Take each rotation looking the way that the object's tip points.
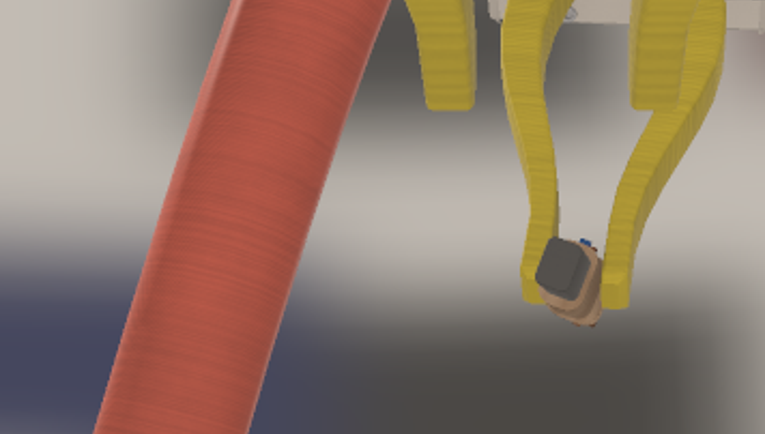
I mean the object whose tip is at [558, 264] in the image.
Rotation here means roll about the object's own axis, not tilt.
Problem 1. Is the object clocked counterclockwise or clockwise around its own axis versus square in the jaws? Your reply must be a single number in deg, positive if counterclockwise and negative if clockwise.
17
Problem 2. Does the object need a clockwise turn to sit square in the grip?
yes
